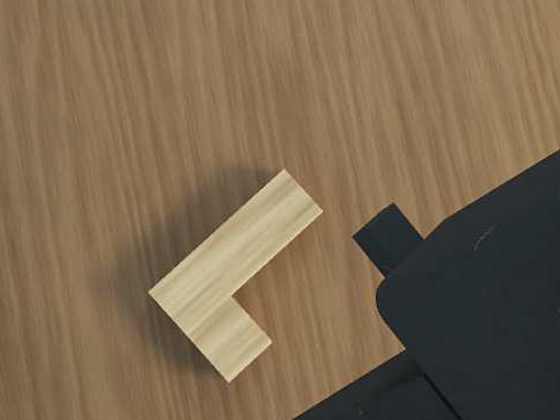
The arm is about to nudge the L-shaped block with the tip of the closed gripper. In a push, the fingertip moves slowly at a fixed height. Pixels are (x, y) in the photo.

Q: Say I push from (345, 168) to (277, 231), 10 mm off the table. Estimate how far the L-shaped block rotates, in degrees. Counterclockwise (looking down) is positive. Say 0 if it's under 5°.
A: 0
